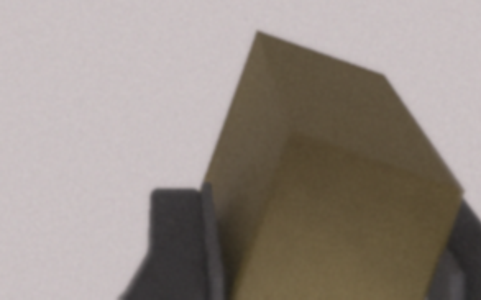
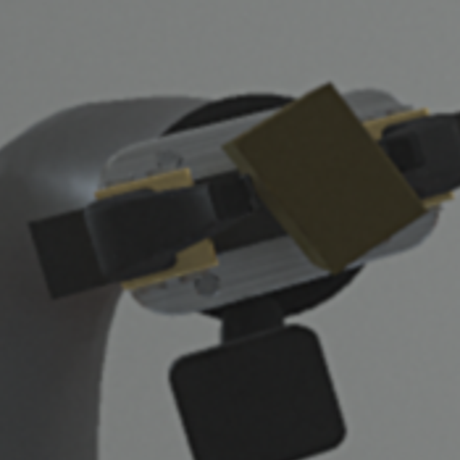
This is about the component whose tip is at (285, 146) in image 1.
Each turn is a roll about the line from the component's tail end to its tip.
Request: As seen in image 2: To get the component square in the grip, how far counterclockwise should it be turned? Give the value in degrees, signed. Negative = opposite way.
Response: -19.4
